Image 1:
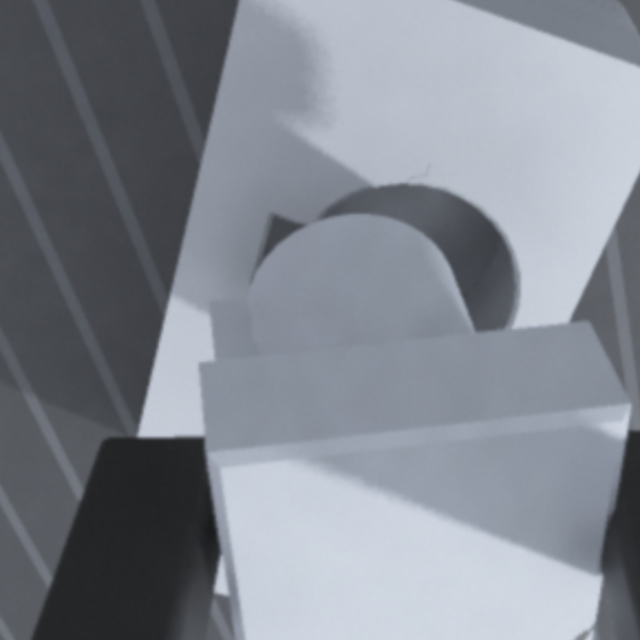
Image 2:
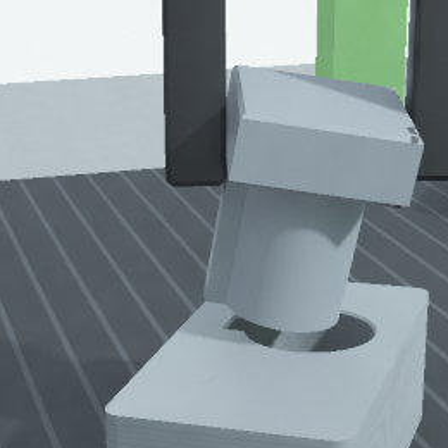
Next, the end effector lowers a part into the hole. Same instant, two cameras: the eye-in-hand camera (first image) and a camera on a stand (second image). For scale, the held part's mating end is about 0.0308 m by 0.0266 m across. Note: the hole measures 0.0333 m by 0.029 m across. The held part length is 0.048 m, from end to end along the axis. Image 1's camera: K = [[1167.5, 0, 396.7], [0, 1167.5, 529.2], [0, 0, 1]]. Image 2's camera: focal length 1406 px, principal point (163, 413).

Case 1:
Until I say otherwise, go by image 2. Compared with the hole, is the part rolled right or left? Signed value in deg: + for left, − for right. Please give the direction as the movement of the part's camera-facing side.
-19
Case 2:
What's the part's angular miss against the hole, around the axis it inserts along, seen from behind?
19 degrees counterclockwise
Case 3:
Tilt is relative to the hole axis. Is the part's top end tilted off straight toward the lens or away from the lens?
Toward the lens, 5 degrees.
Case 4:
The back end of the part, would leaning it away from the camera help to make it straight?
Yes
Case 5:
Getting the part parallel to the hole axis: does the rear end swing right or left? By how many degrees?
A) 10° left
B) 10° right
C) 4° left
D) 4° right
A
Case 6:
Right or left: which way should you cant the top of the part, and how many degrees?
Left, 10 degrees
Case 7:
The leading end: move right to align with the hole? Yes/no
yes
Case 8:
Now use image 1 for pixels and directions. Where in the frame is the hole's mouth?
(404, 293)
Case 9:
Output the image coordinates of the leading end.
(352, 310)
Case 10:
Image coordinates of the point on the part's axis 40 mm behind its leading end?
(408, 528)
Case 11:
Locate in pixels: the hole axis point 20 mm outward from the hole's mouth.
(404, 373)
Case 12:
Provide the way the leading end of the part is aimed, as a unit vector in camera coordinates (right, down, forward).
[-0.17, -0.68, 0.71]
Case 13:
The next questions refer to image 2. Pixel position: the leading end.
(280, 305)
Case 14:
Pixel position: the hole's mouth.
(309, 328)
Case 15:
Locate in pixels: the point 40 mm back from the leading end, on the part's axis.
(316, 135)
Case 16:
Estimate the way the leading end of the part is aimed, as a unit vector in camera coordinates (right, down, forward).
[-0.15, 0.86, 0.48]
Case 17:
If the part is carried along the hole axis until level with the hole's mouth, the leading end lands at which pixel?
(280, 328)
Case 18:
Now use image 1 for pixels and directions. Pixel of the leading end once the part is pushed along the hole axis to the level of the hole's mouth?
(353, 290)
